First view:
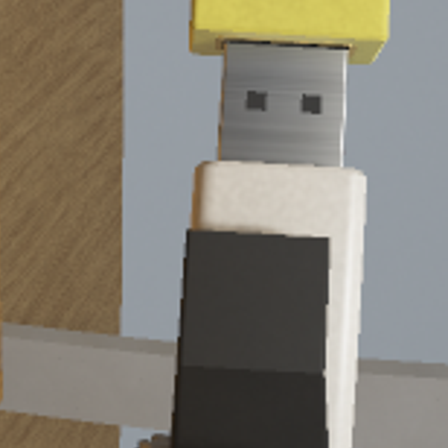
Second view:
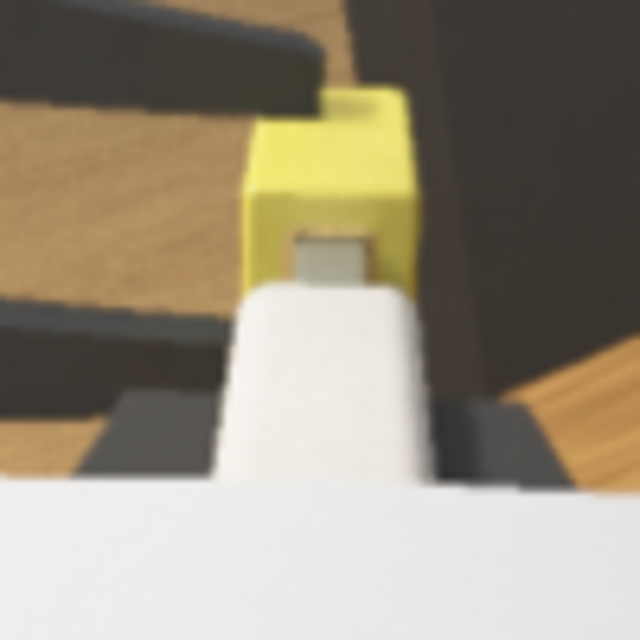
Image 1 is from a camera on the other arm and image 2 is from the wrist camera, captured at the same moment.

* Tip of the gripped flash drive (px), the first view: (285, 49)
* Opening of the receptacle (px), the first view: (285, 47)
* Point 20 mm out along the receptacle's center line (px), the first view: (274, 253)
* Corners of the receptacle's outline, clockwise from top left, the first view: (223, 38), (350, 45), (344, 57), (221, 49)
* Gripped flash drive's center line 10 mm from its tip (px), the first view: (280, 150)
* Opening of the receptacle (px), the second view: (328, 317)
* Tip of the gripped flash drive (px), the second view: (328, 318)
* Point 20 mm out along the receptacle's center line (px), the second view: (324, 468)
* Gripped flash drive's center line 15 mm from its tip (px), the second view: (325, 426)
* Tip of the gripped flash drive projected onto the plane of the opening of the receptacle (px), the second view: (328, 317)
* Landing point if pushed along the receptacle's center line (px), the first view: (285, 47)

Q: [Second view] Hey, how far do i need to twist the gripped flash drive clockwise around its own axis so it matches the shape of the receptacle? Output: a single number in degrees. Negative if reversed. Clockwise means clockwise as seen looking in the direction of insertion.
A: 0

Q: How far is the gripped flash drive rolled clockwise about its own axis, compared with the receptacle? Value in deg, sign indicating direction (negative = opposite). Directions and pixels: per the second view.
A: 0

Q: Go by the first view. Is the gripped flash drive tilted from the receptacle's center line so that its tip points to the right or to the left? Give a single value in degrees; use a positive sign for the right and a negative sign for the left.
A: 0
